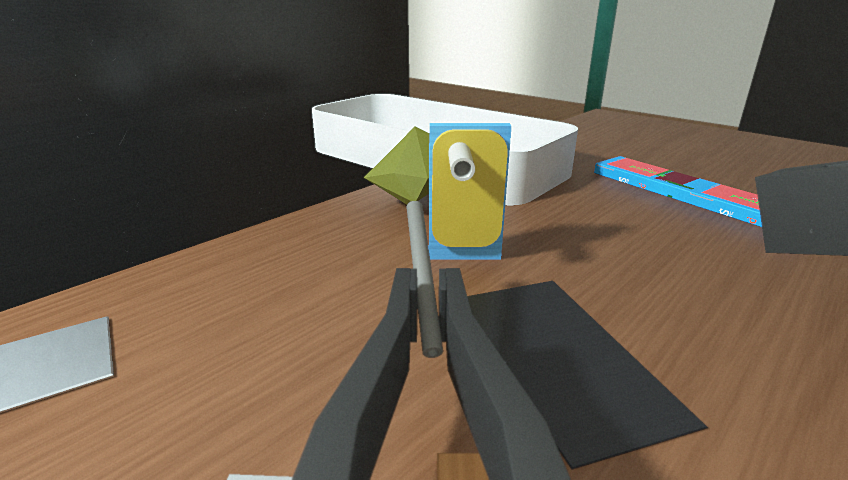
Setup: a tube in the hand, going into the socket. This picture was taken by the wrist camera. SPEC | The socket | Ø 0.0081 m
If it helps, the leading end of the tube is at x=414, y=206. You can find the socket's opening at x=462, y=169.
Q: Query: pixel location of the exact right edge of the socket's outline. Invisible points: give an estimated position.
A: x=471, y=168
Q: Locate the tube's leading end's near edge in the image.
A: x=413, y=200
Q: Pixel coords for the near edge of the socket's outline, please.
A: x=462, y=161
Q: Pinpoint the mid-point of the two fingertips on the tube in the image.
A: x=427, y=294
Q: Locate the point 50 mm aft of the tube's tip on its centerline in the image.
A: x=425, y=293
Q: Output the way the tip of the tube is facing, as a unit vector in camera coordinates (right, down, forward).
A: [-0.10, -0.71, 0.70]
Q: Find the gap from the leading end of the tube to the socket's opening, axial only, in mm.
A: 15.6 mm
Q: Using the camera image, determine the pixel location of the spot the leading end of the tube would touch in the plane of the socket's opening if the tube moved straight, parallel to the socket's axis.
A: x=415, y=194
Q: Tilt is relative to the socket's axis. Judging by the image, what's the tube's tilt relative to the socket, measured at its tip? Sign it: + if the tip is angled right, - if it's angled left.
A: -4°
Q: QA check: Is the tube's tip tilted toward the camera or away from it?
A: The tip is tilted 19° toward the camera.
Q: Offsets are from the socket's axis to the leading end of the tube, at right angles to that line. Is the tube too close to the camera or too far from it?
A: Too far
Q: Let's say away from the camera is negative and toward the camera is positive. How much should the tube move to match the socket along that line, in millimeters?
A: +10.4 mm
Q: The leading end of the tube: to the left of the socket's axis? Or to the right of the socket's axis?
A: Left
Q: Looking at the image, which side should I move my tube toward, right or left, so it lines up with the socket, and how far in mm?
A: Right, 23.5 mm
